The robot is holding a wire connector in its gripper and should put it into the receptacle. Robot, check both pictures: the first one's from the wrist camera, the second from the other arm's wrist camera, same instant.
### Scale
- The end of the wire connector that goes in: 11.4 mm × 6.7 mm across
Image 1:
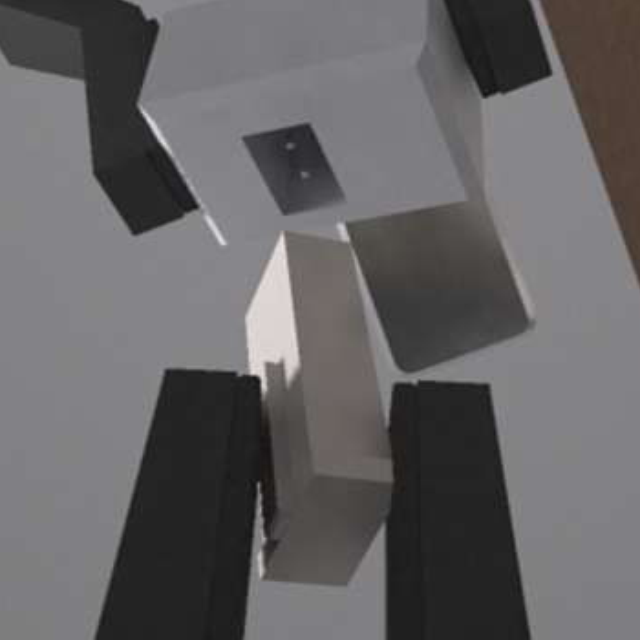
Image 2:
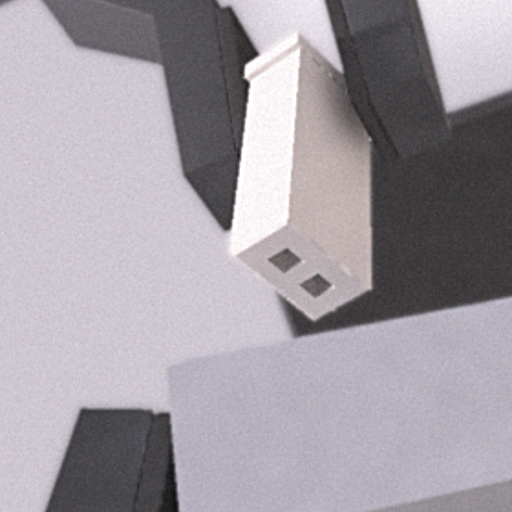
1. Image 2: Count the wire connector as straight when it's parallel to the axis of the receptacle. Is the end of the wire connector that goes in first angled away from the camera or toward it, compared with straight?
toward
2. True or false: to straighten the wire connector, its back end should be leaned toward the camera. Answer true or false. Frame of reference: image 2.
true
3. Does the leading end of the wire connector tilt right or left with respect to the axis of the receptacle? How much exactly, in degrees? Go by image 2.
left, 12°
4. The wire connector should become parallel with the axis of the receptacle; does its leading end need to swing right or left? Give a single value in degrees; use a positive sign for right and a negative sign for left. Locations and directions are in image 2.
+12
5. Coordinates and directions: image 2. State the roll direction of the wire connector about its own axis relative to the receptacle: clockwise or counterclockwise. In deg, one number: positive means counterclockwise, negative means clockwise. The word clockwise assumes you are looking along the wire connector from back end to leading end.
-39
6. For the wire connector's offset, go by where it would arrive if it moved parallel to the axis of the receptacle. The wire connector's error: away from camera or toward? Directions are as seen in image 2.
Toward the camera.
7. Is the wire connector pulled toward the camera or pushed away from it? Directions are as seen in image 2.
pulled
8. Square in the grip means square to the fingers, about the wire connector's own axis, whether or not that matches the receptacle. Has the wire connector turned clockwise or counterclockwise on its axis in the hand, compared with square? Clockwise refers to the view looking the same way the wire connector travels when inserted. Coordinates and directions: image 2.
clockwise
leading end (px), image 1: [297, 278]
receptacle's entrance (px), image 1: [296, 171]
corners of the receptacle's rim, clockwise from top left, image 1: [240, 136], [309, 122], [349, 204], [283, 216]
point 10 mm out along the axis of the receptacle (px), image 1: [286, 249]
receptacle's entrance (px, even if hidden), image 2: [328, 397]
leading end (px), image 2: [301, 273]
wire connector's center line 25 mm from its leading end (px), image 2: [311, 93]
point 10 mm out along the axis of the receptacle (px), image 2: [306, 302]
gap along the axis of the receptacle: 9.9 mm
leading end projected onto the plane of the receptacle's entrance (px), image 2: [322, 367]
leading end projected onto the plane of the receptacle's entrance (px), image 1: [306, 199]
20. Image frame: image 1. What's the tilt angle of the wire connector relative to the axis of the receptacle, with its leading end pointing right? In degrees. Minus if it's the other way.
-10
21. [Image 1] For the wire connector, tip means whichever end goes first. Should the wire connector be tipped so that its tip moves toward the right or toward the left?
Its tip should move toward the right.
